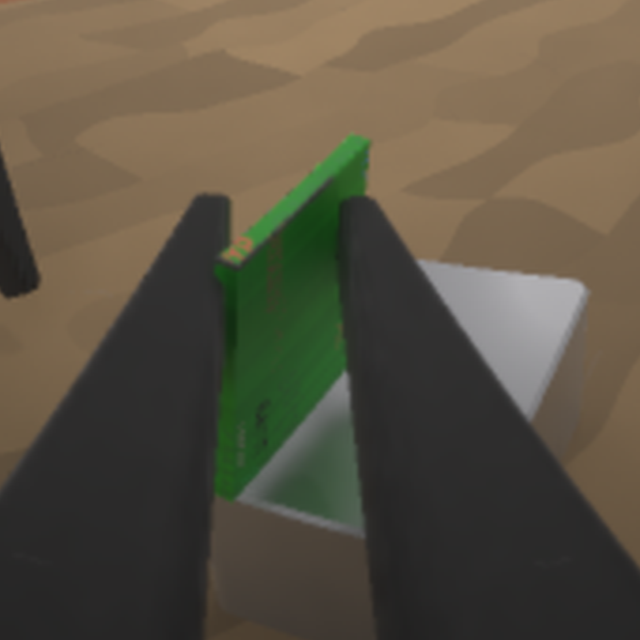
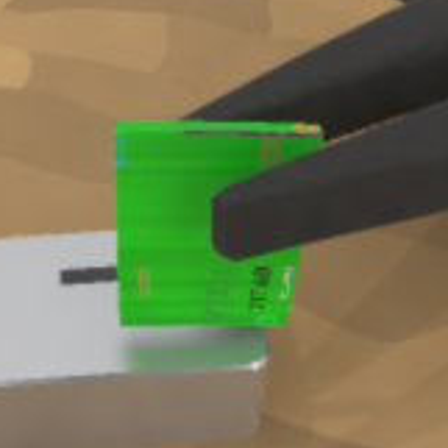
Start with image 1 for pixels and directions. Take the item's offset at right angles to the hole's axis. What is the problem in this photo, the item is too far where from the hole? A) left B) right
A
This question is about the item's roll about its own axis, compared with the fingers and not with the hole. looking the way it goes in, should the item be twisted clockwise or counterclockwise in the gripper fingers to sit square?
counterclockwise
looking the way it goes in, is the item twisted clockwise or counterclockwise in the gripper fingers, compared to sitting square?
clockwise
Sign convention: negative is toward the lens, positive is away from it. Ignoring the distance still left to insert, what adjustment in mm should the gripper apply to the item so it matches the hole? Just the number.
2
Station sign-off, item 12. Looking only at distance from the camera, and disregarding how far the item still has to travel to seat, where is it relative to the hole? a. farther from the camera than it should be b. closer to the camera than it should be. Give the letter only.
b
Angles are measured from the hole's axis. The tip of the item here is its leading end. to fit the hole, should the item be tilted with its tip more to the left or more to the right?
right
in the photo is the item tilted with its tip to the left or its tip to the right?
left
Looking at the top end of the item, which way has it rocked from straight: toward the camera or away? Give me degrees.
Toward the camera, 6°
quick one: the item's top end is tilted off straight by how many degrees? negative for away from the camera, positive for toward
+6°
